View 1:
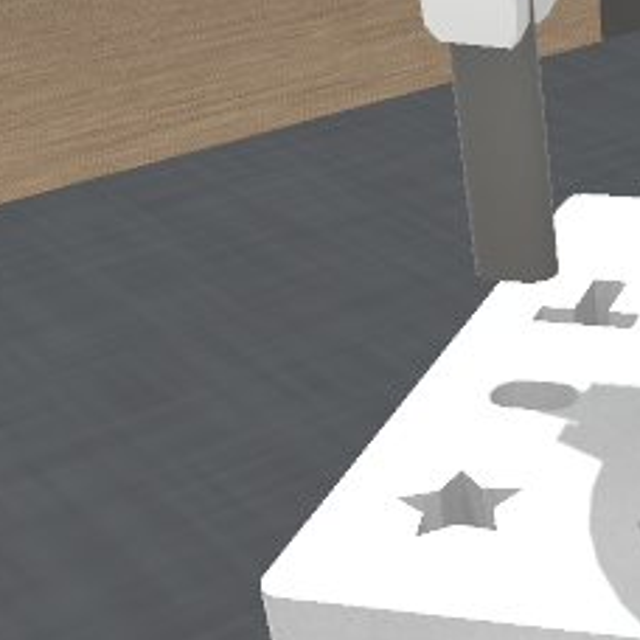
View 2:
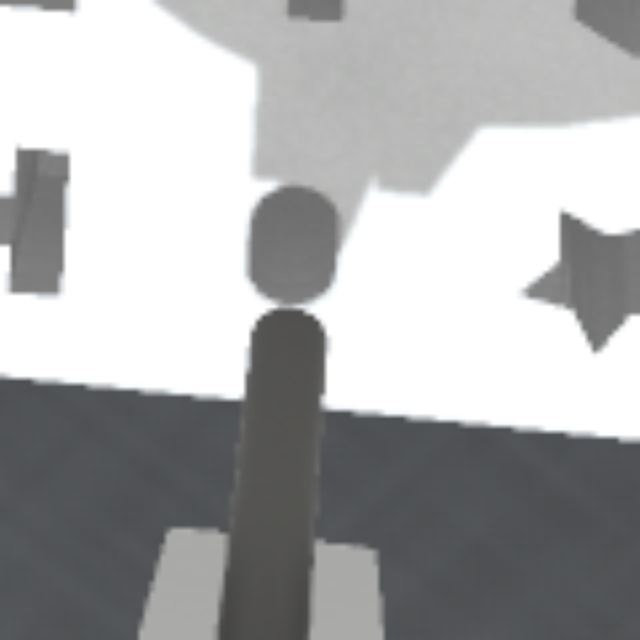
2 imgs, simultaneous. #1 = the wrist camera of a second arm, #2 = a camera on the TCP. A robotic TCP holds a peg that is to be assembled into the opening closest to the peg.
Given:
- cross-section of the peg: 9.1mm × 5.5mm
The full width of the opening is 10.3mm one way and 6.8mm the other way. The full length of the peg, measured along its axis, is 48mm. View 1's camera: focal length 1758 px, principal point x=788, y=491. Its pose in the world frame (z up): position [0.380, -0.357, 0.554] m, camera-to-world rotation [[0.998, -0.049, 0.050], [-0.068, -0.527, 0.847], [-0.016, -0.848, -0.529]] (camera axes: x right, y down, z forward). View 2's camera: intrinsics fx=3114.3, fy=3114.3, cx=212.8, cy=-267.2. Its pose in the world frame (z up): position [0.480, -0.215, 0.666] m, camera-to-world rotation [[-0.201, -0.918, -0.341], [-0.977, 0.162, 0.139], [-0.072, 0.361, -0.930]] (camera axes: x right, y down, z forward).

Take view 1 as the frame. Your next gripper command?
It's lined up and straight, so guide it straight in.
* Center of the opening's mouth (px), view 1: x=534, y=393
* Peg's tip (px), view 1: x=517, y=271
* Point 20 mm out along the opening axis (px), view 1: x=517, y=228
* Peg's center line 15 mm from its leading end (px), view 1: x=503, y=138
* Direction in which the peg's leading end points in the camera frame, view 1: [0.02, 0.85, 0.53]
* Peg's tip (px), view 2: x=286, y=361
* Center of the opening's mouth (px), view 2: x=293, y=248
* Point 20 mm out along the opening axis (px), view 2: x=279, y=394
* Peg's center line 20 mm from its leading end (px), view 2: x=272, y=529
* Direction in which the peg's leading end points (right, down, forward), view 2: [0.07, -0.36, 0.93]
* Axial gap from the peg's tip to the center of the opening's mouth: 15.2 mm
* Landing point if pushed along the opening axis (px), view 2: x=296, y=252
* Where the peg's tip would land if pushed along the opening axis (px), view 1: x=530, y=394

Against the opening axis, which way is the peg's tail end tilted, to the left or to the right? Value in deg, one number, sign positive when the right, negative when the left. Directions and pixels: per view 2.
0.1
